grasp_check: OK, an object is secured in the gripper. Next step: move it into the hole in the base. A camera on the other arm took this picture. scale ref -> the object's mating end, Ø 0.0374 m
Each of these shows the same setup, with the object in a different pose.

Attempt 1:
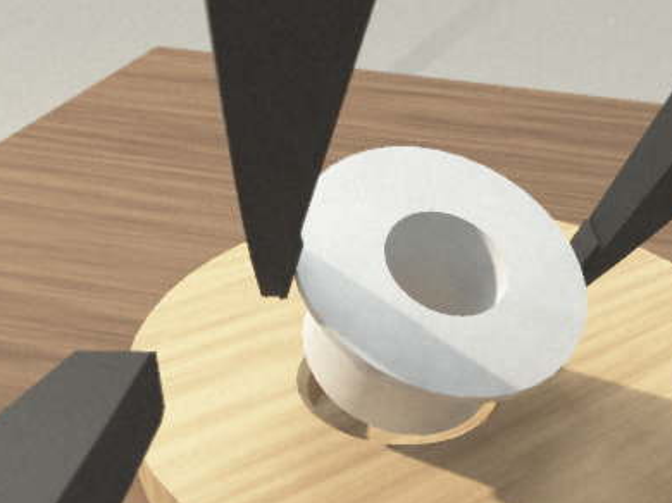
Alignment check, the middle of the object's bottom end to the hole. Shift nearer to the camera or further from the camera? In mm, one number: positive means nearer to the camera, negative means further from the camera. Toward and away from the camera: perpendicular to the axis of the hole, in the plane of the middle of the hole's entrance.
-4.1
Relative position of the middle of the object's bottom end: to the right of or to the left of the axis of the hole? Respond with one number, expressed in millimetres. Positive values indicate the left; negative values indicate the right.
0.4
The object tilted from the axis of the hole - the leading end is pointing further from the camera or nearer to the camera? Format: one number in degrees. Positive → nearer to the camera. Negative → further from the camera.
-22
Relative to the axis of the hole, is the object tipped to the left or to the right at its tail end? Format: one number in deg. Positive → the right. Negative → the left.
16
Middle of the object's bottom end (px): (402, 345)
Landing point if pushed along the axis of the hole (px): (401, 387)
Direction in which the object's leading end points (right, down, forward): [-0.34, 0.51, 0.79]
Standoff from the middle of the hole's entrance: 9.8 mm

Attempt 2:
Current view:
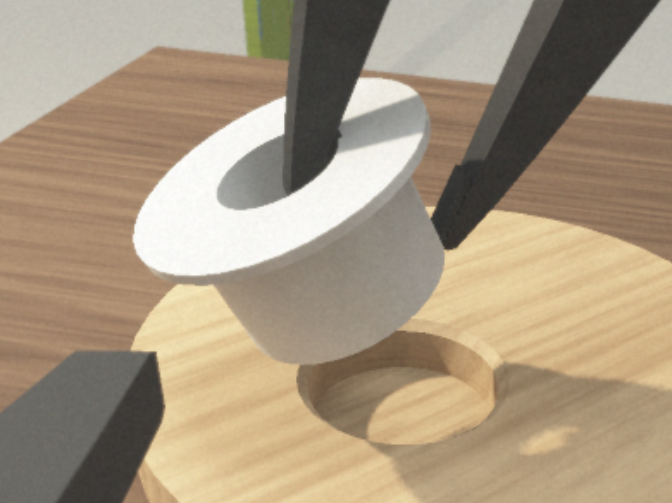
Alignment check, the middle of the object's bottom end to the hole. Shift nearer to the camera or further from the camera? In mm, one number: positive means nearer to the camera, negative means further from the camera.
-3.7
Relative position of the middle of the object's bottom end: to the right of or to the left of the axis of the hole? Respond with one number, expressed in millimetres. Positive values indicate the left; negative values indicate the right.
10.7
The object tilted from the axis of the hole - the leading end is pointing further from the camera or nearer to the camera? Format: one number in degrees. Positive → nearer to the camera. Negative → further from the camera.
-7
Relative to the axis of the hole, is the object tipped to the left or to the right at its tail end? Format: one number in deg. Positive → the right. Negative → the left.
-24
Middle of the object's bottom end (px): (346, 287)
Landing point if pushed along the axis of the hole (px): (348, 386)
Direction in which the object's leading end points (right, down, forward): [0.33, 0.67, 0.66]
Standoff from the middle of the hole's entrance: 22.1 mm

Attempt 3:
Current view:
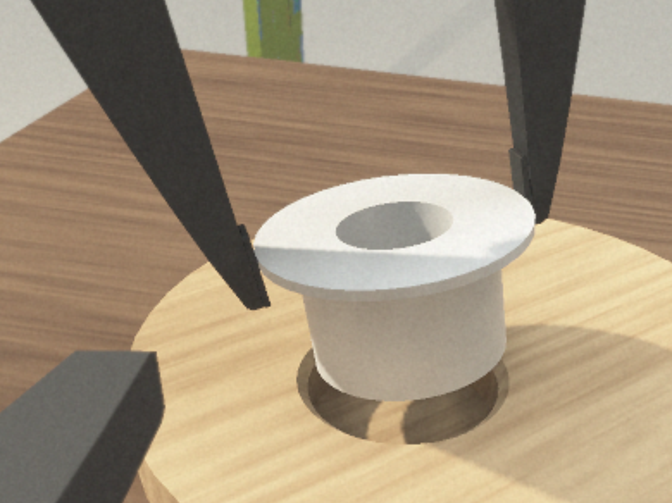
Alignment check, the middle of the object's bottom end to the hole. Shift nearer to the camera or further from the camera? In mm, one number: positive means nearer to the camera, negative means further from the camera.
2.6
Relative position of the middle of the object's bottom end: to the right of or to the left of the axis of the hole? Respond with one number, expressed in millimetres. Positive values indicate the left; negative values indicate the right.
-1.2
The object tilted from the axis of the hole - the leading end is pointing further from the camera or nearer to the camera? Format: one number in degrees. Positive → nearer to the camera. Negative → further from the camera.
3
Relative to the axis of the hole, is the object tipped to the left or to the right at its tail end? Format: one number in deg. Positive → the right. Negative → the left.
-8
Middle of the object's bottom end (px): (411, 346)
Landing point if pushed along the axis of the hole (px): (410, 367)
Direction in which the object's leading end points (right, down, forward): [0.08, 0.84, 0.54]
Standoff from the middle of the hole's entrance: 5.1 mm

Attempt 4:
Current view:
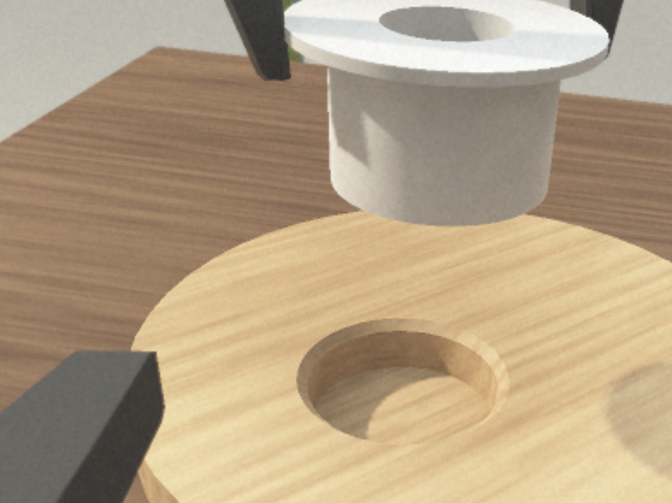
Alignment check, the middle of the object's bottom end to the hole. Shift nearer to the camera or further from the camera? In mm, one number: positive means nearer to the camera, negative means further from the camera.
2.9
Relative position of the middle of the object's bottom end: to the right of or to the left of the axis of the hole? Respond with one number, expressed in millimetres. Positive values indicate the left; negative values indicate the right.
-5.3
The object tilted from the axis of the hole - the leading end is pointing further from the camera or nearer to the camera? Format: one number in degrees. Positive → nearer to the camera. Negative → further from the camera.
1
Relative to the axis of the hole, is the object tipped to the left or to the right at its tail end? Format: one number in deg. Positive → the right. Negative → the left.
0
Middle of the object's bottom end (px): (440, 178)
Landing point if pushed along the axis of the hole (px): (431, 367)
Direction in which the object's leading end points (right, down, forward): [-0.06, 0.82, 0.57]
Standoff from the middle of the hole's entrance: 40.3 mm

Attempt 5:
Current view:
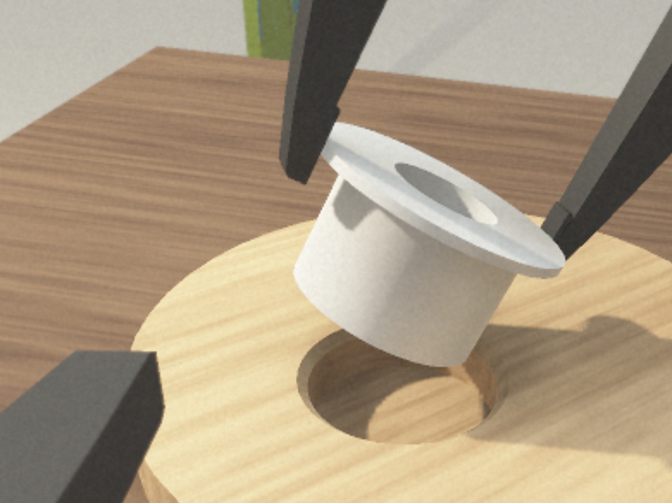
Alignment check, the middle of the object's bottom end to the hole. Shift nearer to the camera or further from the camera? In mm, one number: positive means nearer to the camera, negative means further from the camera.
5.2
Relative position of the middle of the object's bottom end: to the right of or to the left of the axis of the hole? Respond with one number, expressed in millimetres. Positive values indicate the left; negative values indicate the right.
4.1
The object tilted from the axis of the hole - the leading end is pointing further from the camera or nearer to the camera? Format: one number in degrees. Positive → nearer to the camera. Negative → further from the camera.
10
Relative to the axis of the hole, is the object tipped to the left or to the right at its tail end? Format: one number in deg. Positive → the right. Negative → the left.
26
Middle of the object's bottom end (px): (383, 309)
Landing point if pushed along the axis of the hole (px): (383, 359)
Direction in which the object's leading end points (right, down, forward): [-0.48, 0.80, 0.35]
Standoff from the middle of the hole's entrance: 11.9 mm

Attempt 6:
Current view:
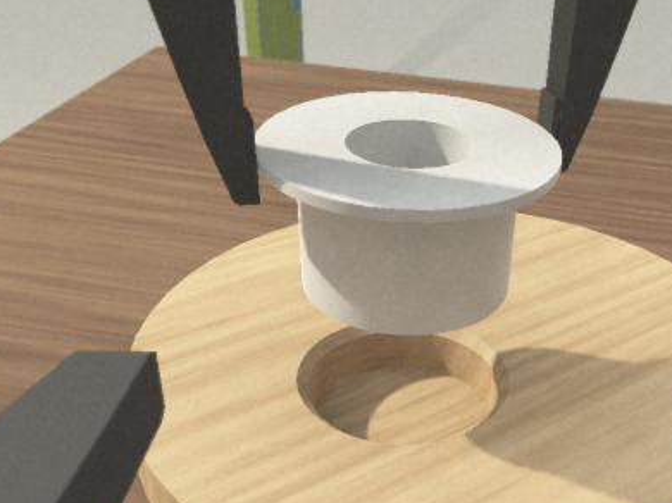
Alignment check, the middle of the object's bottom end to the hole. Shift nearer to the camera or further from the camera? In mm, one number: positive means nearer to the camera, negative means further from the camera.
0.0
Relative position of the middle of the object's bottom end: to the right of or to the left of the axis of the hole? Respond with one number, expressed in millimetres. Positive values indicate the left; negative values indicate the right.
0.0
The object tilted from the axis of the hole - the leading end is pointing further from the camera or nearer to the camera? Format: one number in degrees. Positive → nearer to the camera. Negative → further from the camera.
0
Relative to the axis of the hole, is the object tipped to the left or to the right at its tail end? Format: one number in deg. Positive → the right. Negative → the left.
0
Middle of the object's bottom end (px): (406, 278)
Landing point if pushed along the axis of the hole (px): (404, 375)
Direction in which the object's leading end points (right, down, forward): [-0.06, 0.81, 0.58]
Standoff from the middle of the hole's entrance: 21.9 mm

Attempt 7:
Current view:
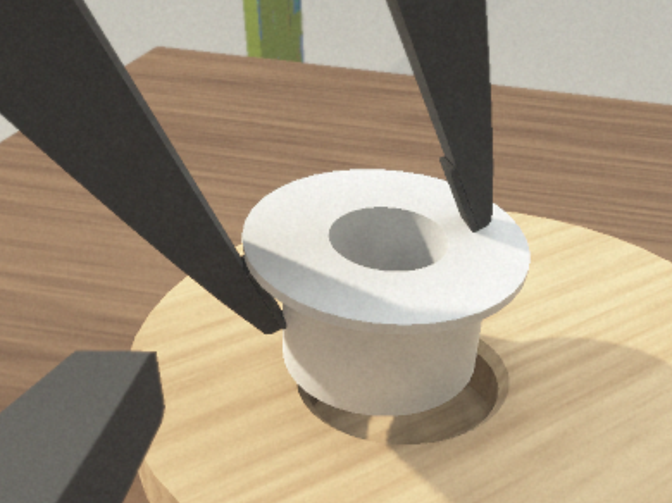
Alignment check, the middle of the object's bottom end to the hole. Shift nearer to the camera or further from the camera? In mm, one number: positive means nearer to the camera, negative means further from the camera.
2.3
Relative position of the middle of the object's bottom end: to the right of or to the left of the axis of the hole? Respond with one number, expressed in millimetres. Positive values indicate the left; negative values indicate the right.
4.7
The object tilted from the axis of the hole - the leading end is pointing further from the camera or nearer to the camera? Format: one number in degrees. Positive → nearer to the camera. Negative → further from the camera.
-4
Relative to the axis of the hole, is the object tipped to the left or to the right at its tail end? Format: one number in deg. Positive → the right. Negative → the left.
3
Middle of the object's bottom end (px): (380, 350)
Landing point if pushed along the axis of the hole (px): (380, 368)
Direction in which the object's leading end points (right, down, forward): [-0.13, 0.76, 0.64]
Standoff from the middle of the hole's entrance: 4.2 mm

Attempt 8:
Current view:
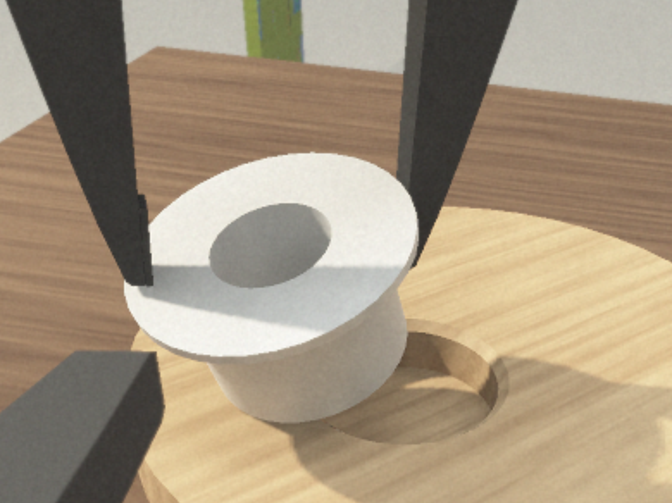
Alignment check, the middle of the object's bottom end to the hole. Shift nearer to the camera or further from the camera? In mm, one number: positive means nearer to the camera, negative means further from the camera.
2.0
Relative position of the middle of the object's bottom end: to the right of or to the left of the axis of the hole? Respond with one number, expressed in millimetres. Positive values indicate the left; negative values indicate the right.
17.7
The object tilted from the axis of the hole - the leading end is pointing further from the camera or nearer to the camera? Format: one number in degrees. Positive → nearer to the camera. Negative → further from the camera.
-13
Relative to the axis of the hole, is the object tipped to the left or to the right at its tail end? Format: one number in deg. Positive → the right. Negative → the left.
-13
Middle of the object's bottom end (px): (311, 344)
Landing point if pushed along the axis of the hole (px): (312, 370)
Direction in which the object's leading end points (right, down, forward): [0.13, 0.64, 0.76]
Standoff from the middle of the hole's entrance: 6.2 mm
